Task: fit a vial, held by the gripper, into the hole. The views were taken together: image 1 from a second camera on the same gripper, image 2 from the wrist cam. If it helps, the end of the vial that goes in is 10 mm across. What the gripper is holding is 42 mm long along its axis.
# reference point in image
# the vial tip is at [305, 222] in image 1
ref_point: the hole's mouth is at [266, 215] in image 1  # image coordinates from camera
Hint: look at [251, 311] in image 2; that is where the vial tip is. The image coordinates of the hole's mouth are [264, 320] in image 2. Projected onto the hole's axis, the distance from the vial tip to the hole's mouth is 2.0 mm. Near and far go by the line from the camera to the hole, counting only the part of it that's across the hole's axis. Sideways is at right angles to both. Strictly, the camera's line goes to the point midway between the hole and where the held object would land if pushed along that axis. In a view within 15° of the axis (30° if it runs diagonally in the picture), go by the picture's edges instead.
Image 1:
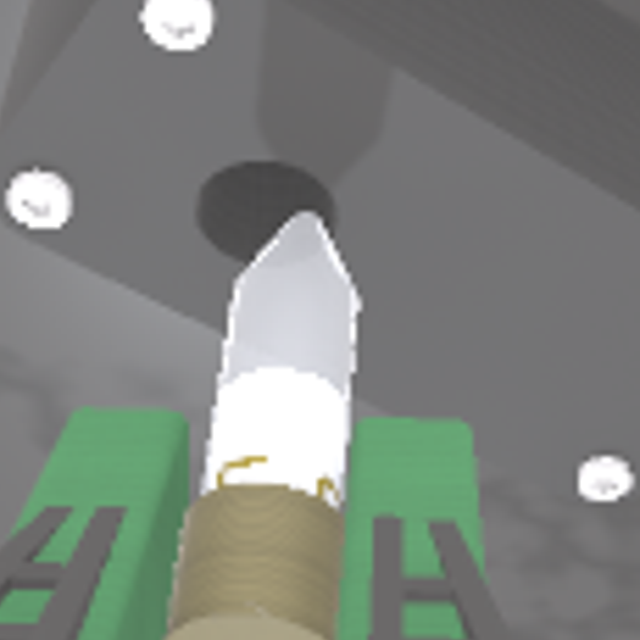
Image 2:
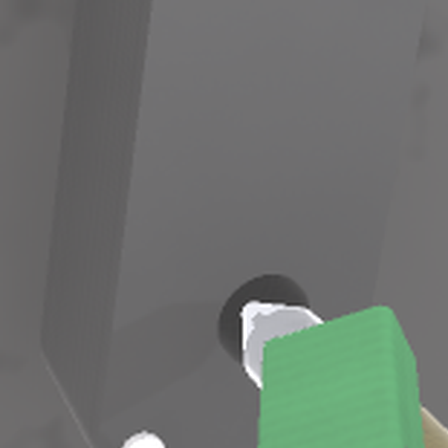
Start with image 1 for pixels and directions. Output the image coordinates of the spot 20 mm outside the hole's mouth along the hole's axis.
[247, 392]

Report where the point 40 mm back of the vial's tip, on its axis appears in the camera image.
[255, 631]

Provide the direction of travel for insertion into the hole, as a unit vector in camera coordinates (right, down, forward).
[0.02, -0.75, 0.66]

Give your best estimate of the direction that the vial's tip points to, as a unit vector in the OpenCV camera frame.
[0.05, -0.76, 0.65]

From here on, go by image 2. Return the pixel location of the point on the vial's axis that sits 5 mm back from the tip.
[269, 330]

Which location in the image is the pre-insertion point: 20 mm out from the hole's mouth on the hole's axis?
[337, 400]

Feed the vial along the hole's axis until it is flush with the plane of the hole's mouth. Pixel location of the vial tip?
[245, 304]

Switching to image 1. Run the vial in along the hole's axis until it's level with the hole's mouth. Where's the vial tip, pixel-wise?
[307, 206]

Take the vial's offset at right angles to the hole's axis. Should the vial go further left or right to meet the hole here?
left

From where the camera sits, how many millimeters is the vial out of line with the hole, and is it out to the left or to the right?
3.3 mm, to the right

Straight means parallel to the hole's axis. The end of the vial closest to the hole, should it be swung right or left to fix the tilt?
It should be swung left.

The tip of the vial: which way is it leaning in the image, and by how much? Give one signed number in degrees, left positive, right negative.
-2°

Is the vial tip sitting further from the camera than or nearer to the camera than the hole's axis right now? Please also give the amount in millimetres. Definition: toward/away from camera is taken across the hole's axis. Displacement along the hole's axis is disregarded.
Nearer, 1.5 mm

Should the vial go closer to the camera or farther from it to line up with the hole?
Farther
